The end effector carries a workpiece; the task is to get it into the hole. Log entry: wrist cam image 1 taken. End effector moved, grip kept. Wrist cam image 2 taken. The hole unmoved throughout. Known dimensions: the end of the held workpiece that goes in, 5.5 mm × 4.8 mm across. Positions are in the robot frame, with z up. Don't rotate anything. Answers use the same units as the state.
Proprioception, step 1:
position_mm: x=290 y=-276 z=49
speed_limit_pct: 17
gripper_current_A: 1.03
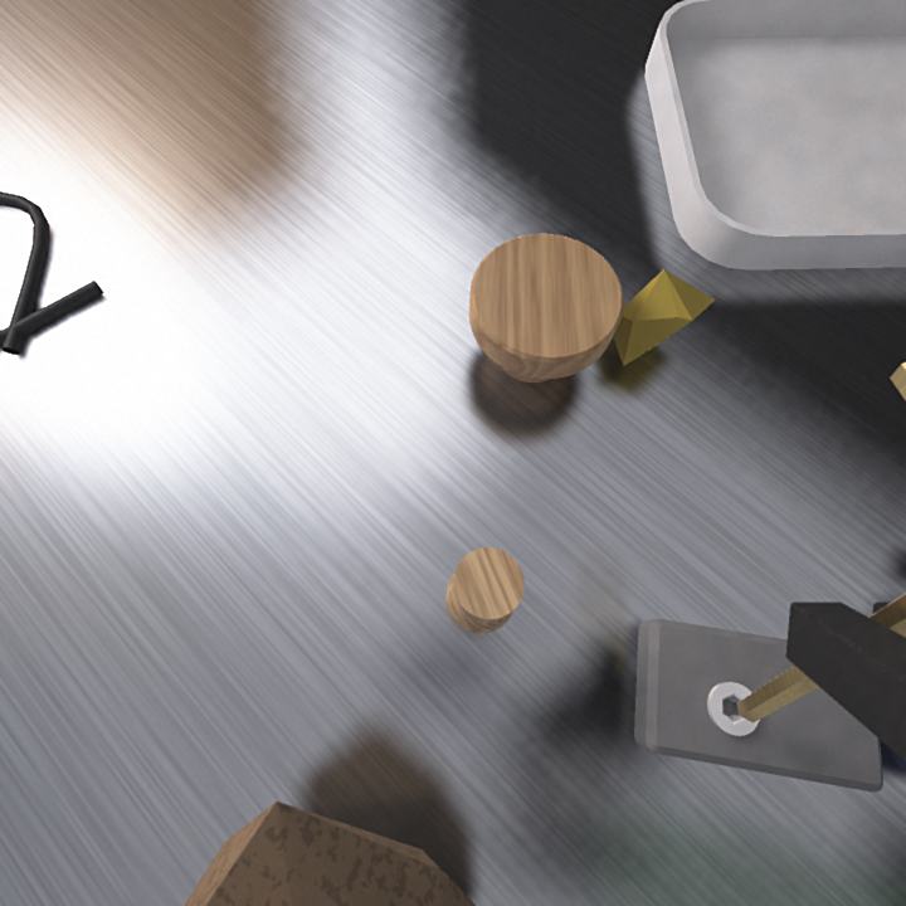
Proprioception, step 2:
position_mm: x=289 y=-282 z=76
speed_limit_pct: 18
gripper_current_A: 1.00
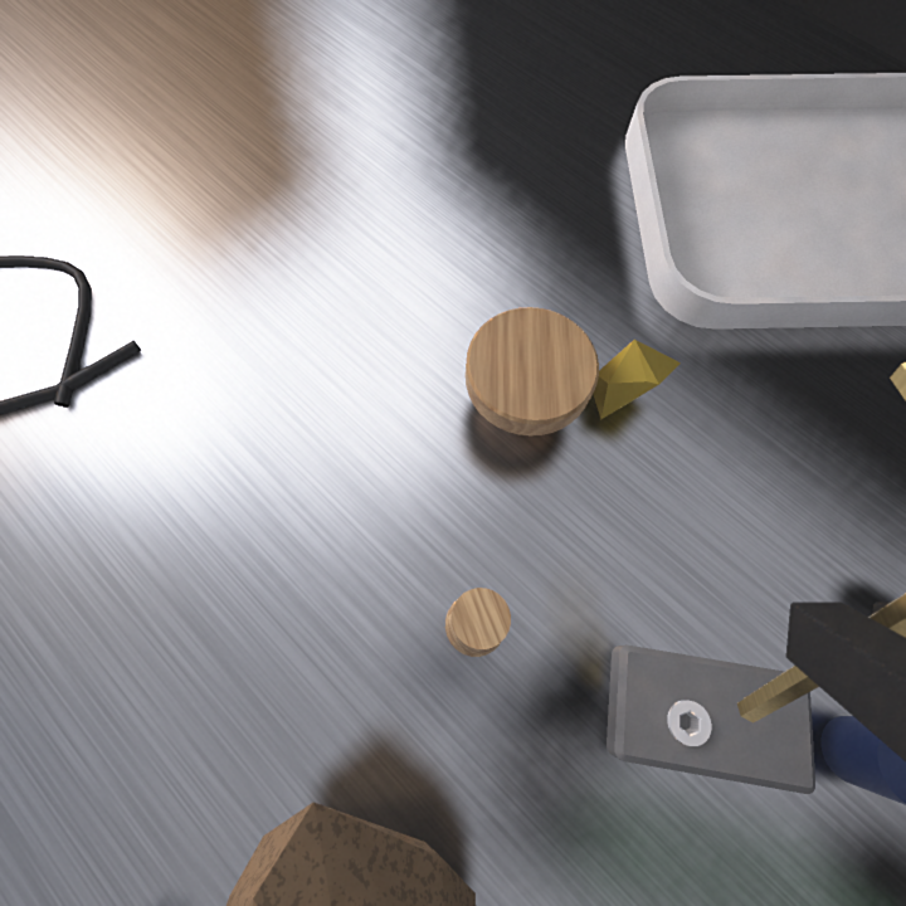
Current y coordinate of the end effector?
-282 mm
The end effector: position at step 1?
x=290 y=-276 z=49
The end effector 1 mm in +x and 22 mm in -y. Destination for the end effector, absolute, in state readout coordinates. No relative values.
x=290 y=-304 z=76
